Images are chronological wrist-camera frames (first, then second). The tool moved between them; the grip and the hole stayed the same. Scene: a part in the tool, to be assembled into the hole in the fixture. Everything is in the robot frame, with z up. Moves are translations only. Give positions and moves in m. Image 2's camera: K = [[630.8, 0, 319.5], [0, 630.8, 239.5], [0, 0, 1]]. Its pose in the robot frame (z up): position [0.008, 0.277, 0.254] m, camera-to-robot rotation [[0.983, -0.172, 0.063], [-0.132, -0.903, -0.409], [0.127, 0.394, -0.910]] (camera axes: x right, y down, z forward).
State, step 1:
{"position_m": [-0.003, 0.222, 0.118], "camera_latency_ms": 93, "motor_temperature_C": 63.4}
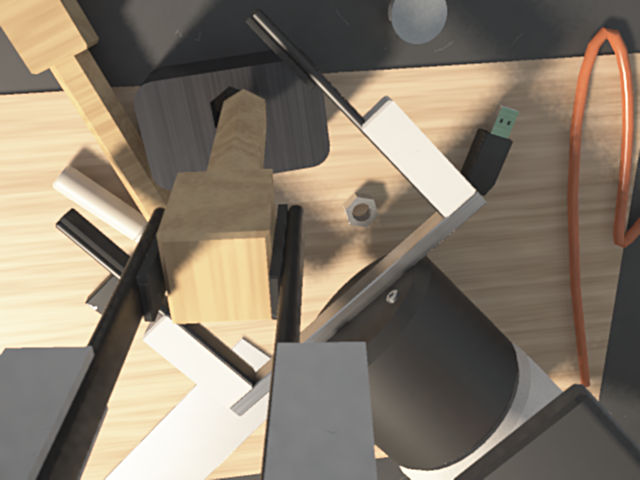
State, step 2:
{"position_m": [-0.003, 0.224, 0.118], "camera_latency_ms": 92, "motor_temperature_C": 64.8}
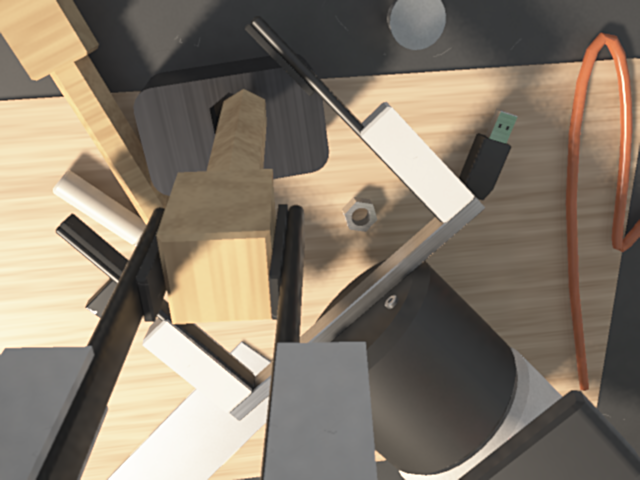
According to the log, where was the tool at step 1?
[-0.003, 0.222, 0.118]
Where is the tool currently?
[-0.003, 0.224, 0.118]
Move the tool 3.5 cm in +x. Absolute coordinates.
[0.032, 0.224, 0.118]
